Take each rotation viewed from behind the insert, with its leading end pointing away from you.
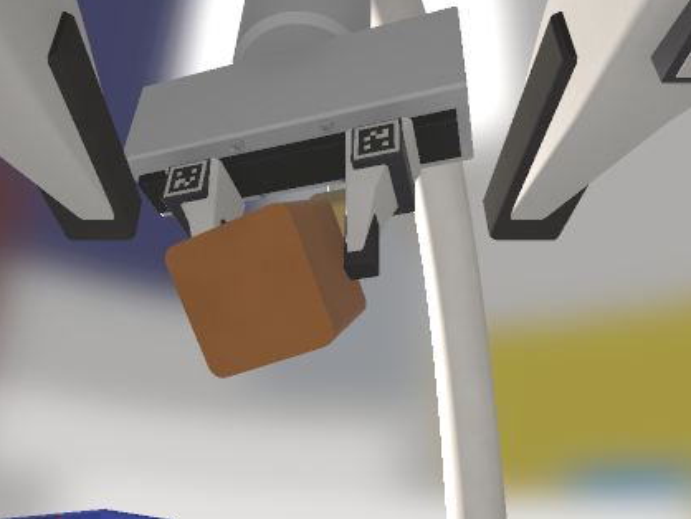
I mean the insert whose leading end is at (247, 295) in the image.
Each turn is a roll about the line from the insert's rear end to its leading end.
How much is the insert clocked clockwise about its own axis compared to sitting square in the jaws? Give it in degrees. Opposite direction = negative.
11.6

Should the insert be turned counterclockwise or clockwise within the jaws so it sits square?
Counterclockwise
